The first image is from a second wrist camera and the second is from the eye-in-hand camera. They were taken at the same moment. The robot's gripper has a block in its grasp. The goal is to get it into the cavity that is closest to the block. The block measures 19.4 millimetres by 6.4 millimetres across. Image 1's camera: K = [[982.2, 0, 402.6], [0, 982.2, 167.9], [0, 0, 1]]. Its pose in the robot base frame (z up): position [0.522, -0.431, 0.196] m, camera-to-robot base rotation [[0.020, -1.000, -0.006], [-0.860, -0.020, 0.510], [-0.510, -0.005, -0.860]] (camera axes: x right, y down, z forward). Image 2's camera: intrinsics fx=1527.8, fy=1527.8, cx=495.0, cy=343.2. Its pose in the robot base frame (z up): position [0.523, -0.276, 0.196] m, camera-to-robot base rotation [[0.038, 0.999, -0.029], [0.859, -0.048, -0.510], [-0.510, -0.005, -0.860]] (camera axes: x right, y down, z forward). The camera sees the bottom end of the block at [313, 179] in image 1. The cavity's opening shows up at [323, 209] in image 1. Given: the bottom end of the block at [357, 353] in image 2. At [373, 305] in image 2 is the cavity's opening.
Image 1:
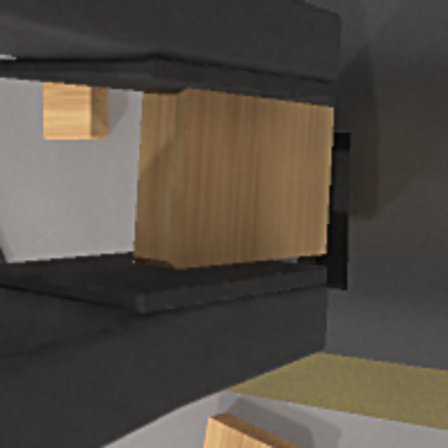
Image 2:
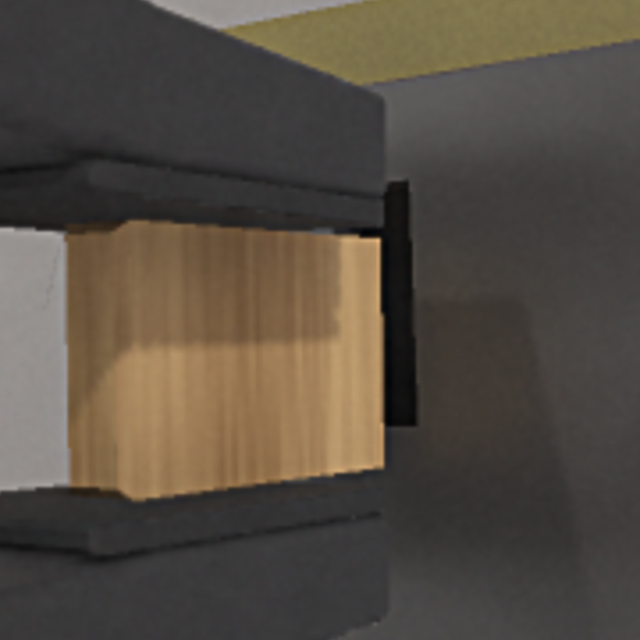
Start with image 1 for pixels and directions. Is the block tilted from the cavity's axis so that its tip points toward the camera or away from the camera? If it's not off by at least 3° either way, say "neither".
neither

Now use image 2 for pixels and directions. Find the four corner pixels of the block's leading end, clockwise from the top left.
[334, 251], [378, 249], [381, 456], [337, 454]

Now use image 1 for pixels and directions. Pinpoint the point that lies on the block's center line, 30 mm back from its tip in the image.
[157, 176]

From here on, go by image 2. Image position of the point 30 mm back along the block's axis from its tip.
[94, 360]

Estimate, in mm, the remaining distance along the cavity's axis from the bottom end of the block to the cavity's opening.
2.6 mm

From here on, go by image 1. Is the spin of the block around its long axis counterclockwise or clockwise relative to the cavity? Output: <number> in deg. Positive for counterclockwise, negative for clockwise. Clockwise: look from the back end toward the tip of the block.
-2

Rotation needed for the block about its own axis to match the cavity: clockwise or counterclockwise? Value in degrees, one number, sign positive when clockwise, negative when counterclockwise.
-2

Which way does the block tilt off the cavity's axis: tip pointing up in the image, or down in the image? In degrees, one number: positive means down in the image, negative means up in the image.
1

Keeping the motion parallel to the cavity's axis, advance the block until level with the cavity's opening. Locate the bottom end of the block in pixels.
[324, 179]

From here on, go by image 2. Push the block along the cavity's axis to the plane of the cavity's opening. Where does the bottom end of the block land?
[375, 353]

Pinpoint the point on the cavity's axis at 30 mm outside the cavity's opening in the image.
[129, 294]

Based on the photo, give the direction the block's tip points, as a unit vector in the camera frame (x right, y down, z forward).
[0.54, -0.01, 0.84]

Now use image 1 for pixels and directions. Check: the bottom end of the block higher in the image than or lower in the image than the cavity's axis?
higher

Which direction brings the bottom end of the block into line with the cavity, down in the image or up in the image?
down

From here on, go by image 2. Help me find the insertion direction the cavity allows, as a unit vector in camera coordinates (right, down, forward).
[0.51, 0.01, 0.86]

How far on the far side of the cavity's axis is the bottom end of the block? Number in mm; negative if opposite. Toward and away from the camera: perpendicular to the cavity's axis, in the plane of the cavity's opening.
-0.2
